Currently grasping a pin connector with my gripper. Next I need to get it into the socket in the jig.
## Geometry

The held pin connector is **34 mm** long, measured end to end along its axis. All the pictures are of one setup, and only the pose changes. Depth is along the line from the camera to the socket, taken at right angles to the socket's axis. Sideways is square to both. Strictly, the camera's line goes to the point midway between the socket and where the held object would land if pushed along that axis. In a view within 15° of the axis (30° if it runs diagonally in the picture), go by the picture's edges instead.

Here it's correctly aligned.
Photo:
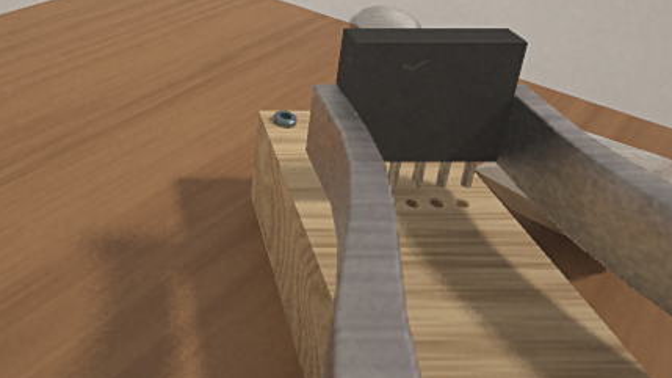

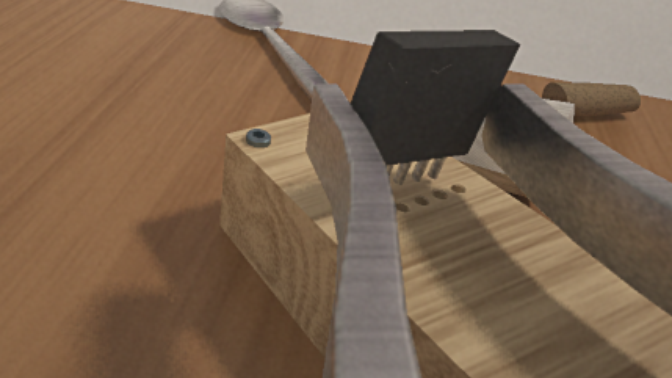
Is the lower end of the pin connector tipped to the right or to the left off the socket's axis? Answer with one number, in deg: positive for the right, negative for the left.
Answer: -10
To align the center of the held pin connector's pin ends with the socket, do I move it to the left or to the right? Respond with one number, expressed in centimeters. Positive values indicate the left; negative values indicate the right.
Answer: -0.49
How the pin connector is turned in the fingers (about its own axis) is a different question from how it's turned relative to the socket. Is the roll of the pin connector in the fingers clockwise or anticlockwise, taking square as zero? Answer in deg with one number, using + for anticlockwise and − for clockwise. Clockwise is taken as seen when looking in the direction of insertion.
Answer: 22

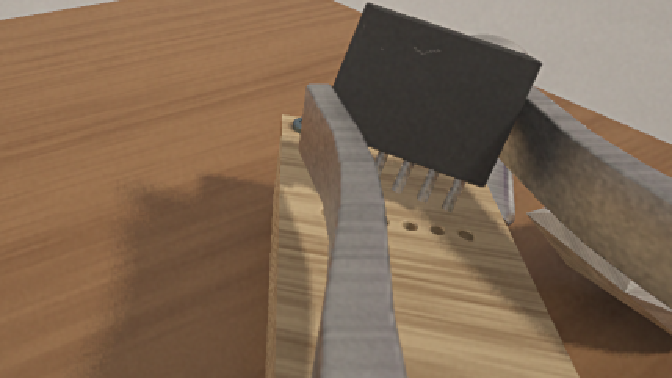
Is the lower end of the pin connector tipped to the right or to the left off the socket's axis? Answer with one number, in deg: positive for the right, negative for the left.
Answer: -11
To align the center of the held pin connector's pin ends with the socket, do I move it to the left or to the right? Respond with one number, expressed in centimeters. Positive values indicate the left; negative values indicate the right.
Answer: -0.32
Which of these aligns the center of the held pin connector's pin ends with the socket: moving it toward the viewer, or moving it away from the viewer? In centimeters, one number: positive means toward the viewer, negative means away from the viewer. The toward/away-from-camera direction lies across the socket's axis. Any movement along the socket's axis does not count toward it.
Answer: 0.42
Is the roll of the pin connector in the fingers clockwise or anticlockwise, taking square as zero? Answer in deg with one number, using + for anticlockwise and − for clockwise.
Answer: -10

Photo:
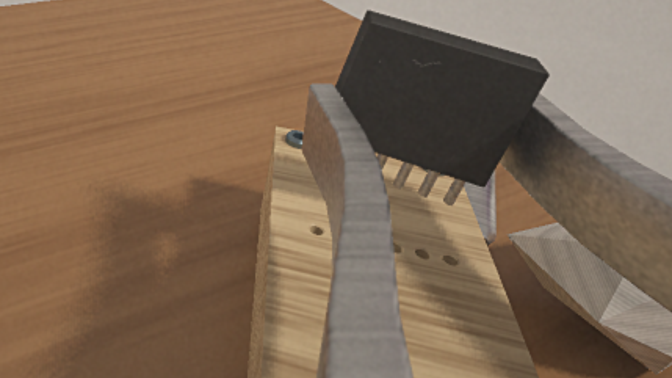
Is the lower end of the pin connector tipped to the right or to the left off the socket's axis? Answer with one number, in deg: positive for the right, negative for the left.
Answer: -9
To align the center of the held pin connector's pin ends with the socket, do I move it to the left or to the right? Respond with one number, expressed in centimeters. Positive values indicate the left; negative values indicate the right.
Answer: -0.24
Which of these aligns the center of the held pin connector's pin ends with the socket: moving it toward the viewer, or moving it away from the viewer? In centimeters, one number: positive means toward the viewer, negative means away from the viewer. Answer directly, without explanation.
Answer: 0.76
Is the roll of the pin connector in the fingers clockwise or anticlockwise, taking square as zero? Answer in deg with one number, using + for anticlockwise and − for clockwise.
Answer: -15

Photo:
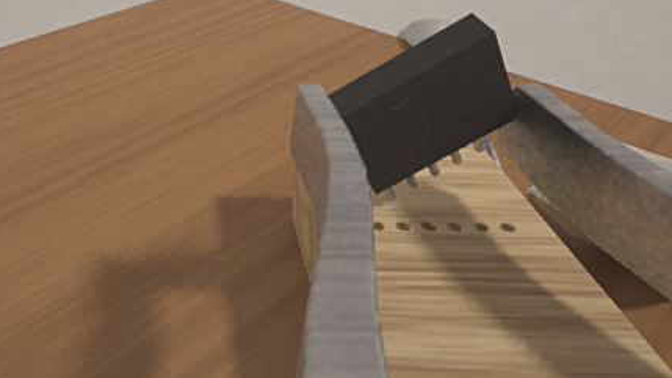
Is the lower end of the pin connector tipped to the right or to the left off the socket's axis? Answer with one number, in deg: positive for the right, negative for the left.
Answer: 15
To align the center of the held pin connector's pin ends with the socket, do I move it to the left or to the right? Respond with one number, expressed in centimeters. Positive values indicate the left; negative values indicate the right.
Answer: -0.08
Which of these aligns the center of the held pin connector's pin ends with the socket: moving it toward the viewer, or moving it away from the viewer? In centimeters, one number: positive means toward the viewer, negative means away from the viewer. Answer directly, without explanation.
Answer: 0.81
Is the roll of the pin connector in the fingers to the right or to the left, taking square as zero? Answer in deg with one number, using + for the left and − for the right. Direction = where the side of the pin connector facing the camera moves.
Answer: -13
